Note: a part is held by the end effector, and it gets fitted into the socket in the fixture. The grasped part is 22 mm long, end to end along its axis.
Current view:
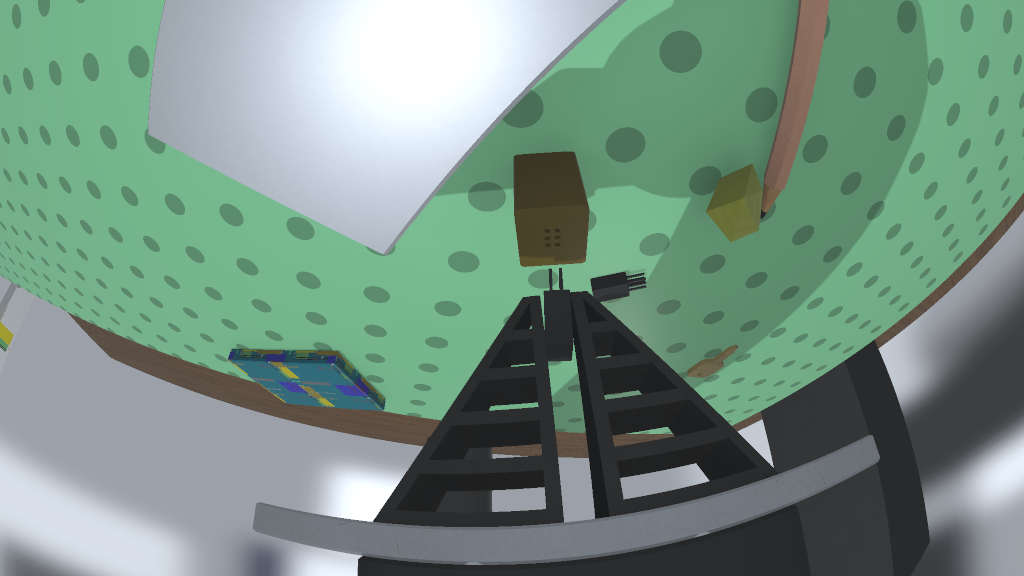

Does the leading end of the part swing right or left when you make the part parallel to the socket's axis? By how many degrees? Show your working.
Leading end at [555, 275]
20 mm back along its center line: [558, 346]
If it were straight, that would be at [561, 344]
The difference has a component of 3.4 px left
At about 4.47 px/mm, that's 3.4 / 4.47 = 0.8 mm
Its rear end leans asin(0.8 / 20) = 2° that way, so its leading end points right
Answer: left, 2°

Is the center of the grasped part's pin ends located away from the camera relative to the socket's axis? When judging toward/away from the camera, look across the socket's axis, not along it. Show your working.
Leading end at [555, 275], socket at [552, 238]
Gap along the axis ≈ 7.1 mm
Pushed straight in, it lands at [553, 255]
Its miss has a component of 16.8 px away from the camera
Scale that way ≈ 2.68 px/mm
Offset = 16.8 / 2.68 = 6.3 mm
Answer: yes

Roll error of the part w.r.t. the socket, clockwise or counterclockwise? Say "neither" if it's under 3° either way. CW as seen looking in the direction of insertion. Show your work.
Across its leading end, its midline runs from [548, 275] to [561, 275]
Matched to the socket, that would run from [548, 275] to [561, 275]
So it's rolled about 0°
Answer: neither

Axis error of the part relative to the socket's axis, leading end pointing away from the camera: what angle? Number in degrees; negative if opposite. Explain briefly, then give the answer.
If it were straight, the part would be seen about 50° from end-on
It's seen about 53° from end-on
Its rear end leans 53 - 50 = 3° away from the camera, so its leading end points toward the camera
Answer: -3

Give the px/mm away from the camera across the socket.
2.8

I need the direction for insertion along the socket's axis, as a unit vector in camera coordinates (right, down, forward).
[0.00, -0.79, 0.62]

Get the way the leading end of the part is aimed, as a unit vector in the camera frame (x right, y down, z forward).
[0.03, -0.82, 0.58]

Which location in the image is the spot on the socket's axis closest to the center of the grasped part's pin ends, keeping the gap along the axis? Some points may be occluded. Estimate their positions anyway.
[554, 258]
